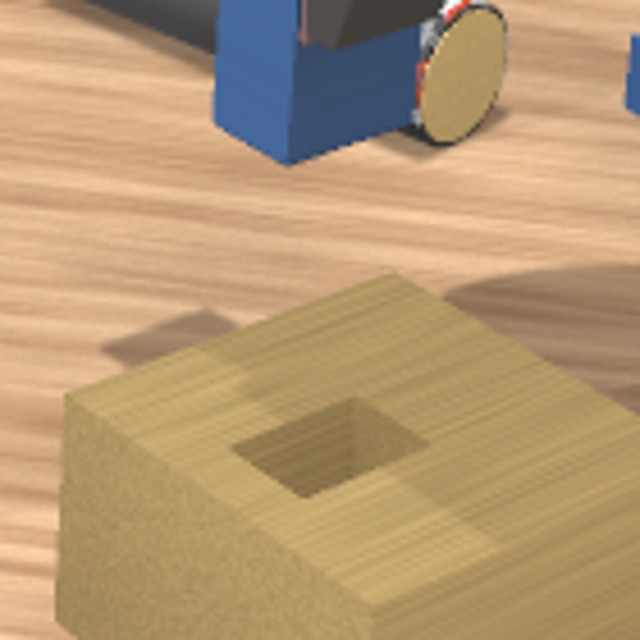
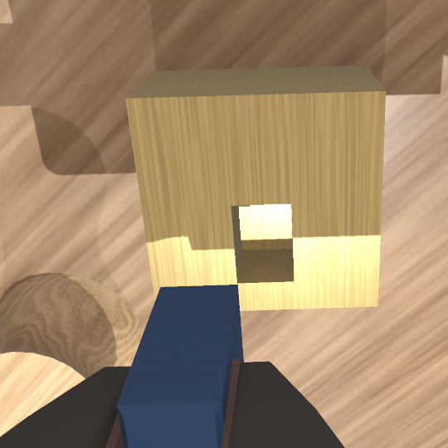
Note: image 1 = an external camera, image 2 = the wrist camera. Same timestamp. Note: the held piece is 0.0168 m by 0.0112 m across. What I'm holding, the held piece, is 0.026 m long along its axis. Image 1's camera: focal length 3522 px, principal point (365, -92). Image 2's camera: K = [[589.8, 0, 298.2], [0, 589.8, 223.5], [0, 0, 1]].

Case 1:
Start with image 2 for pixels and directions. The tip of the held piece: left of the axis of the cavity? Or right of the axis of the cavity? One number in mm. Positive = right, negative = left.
-8
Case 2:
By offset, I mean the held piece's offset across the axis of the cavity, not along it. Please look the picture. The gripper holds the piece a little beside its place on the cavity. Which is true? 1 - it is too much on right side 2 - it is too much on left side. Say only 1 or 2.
2
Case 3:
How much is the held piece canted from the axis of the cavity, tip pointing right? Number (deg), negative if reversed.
0
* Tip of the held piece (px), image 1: (312, 129)
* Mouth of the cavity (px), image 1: (330, 446)
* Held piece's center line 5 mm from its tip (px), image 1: (316, 83)
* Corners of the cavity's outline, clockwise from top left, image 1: (225, 447), (355, 395), (433, 445), (303, 499)
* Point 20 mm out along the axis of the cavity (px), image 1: (344, 270)
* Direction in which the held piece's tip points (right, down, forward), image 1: [-0.07, 0.92, 0.38]
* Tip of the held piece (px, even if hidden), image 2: (205, 331)
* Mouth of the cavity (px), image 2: (263, 244)
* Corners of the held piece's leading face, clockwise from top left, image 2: (167, 288), (233, 286), (240, 370), (178, 372)
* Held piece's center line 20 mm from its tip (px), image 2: (184, 427)
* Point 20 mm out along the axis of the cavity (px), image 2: (260, 297)
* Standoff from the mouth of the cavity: 32 mm
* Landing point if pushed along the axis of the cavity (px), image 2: (224, 238)
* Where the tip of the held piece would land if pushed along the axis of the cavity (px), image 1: (291, 408)
